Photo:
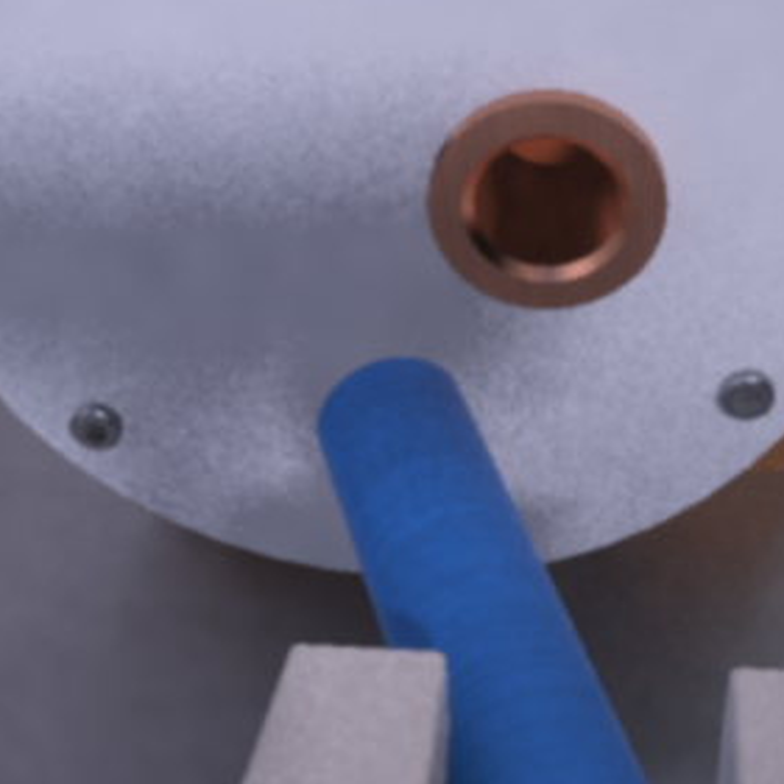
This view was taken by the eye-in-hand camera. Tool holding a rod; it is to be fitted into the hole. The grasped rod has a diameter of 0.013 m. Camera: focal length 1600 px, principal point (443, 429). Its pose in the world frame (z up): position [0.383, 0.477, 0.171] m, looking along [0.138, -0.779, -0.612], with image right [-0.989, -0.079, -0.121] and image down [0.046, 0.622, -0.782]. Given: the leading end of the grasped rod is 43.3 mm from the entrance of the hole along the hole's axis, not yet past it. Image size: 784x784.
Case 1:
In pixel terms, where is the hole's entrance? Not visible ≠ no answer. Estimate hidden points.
(546, 210)
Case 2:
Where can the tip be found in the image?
(389, 416)
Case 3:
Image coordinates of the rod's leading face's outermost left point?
(322, 422)
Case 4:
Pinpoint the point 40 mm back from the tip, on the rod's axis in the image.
(530, 764)
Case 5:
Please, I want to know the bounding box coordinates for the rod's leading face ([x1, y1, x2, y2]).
[322, 359, 455, 470]
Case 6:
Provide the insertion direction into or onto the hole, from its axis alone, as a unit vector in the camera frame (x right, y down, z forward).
[0.08, -0.62, 0.78]
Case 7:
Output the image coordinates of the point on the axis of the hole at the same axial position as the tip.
(532, 466)
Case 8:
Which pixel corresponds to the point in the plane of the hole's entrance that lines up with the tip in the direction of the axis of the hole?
(432, 166)
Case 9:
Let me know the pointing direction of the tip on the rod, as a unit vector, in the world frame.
[0.34, -0.94, 0.02]
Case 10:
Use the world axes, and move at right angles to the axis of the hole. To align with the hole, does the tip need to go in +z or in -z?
-z
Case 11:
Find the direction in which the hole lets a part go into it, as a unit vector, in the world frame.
[0.00, -1.00, 0.00]
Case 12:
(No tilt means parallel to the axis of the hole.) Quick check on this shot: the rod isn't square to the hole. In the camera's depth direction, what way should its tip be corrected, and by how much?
Toward the camera, 3°
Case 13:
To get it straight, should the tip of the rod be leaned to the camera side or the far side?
Lean it 3° to the camera side.
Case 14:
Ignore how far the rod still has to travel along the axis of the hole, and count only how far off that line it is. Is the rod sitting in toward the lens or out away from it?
in
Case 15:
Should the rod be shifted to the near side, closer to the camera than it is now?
No
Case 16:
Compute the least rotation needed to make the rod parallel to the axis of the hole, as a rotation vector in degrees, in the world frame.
[1, 0, -20]
